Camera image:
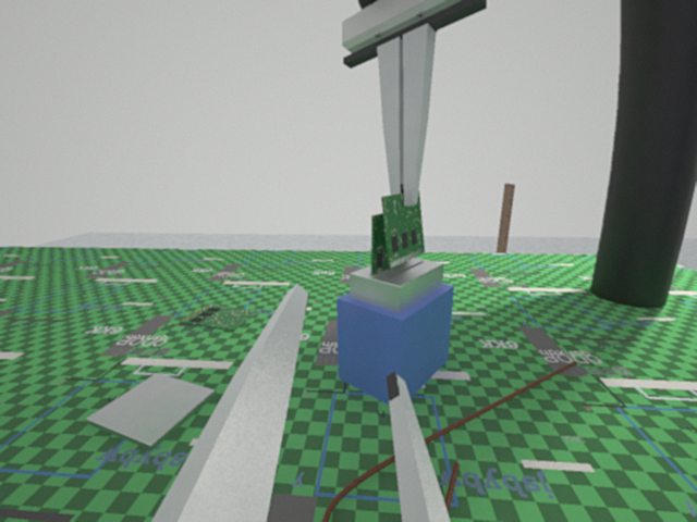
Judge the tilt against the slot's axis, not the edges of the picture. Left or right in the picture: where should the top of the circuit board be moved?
Right
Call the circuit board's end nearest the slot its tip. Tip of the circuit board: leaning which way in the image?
Right
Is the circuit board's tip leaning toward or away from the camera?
It's leaning toward the camera.
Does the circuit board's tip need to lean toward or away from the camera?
It needs to lean away from the camera.
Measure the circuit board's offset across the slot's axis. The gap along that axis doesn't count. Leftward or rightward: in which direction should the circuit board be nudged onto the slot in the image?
Leftward
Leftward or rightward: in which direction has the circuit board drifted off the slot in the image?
Rightward
